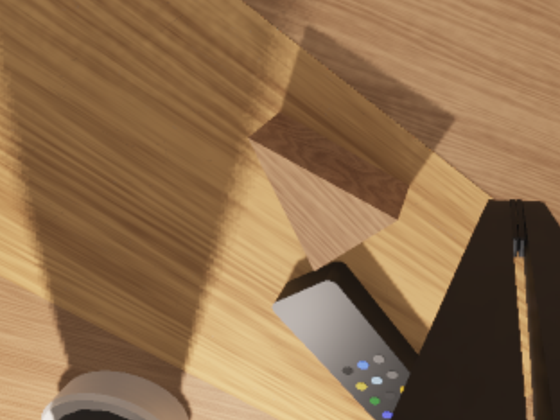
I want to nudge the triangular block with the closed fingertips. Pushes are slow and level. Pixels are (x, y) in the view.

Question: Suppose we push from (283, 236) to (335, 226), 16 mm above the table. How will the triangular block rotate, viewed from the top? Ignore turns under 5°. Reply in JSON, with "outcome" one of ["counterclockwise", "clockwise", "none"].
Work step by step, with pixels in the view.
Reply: In the view, it goes mostly right.
The center of mass is at (332, 195).
The push's line passes below the center of mass.
Pushing right, below the center of mass, turns it counterclockwise.
Answer: {"outcome": "counterclockwise"}
